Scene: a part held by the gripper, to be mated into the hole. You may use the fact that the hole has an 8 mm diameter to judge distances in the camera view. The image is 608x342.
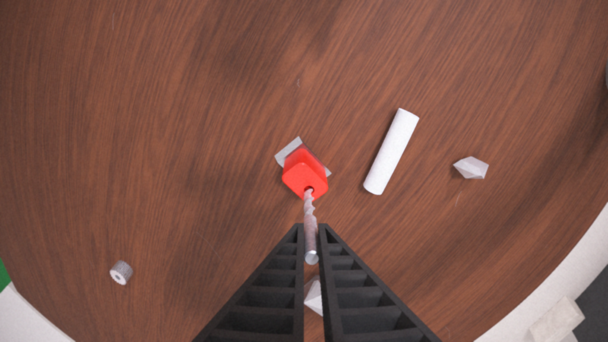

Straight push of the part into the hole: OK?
No. Swing the part's back end 16° to the far side, pivoting on its leading end. Then slide it straight in.
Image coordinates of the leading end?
(308, 191)
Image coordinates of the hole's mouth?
(309, 190)
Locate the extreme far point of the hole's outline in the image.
(309, 194)
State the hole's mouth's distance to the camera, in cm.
19.9 cm
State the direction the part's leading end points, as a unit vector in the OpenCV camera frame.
[-0.01, -0.25, 0.97]
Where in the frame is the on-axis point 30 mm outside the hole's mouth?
(310, 216)
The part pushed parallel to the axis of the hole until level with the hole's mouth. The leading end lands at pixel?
(308, 189)
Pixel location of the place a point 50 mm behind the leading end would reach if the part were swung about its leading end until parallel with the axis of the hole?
(310, 240)
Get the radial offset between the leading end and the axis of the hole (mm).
0.5 mm
